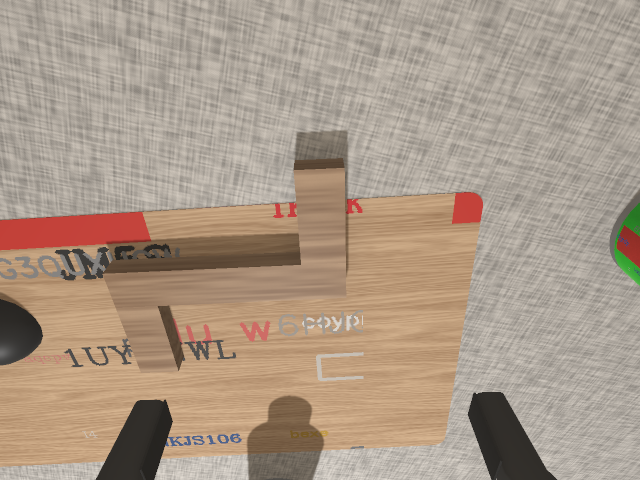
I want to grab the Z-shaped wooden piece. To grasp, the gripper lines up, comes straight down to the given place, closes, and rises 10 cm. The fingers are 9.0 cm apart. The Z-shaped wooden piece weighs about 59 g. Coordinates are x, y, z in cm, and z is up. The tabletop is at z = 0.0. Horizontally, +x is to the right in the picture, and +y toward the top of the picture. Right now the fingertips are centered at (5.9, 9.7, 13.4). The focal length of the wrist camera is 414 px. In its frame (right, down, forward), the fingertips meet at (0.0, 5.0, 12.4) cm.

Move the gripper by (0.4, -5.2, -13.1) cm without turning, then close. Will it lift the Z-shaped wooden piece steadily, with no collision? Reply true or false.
false
